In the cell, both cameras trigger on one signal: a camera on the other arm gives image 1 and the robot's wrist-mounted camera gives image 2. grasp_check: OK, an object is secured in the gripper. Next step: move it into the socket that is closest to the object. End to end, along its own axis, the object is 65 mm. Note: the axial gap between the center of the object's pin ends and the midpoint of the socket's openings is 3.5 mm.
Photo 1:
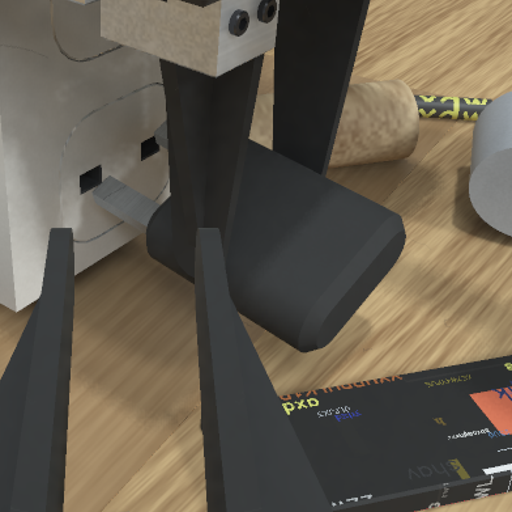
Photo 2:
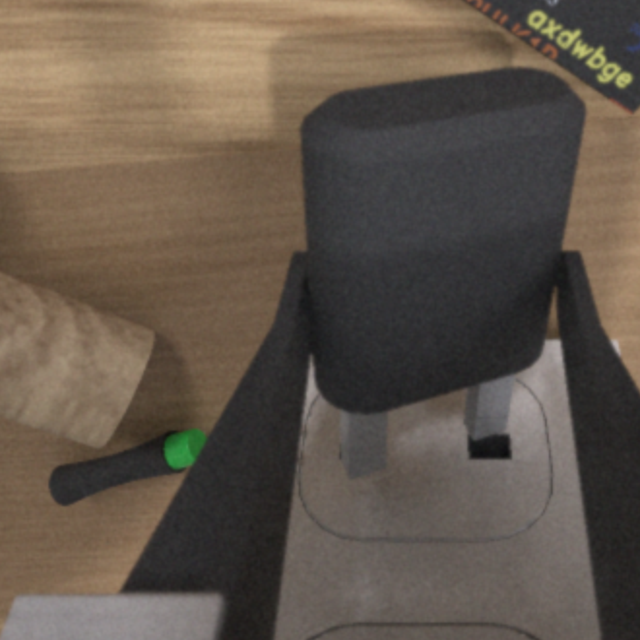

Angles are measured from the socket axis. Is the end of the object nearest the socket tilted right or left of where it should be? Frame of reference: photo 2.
left

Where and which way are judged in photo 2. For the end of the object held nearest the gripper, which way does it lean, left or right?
right

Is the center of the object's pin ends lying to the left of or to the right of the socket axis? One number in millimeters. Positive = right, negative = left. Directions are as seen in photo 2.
0.0

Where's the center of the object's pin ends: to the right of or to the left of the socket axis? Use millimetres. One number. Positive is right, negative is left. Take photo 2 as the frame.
0.0

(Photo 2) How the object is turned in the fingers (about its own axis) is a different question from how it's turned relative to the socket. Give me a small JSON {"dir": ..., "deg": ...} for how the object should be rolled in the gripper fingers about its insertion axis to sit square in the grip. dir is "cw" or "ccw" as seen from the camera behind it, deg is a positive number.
{"dir": "cw", "deg": 23}

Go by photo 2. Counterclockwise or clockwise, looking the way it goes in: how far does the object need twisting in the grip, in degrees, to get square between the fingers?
clockwise, 23 degrees

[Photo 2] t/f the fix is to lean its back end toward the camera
true

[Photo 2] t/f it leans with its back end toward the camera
false

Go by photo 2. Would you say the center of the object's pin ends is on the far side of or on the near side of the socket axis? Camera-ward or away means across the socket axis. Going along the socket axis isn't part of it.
near side

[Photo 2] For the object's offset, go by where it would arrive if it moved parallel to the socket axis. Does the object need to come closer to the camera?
No.

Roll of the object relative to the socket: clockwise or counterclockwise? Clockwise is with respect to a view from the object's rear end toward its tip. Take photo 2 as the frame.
counterclockwise
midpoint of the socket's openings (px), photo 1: (121, 162)
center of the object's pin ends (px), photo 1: (132, 158)
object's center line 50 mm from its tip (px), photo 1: (302, 254)
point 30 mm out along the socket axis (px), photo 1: (221, 202)
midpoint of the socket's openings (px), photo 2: (425, 446)
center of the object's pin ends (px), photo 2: (426, 447)
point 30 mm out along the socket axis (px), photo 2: (424, 332)
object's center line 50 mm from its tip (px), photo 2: (443, 199)
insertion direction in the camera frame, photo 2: [0.00, 0.74, 0.67]
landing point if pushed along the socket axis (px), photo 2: (426, 458)
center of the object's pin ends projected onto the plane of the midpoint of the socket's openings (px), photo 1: (121, 154)

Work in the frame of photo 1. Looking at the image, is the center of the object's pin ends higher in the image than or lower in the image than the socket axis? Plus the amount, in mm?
higher, 1.9 mm

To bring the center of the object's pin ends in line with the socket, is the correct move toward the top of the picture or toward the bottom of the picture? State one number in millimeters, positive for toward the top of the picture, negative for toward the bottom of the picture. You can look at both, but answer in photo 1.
-1.9
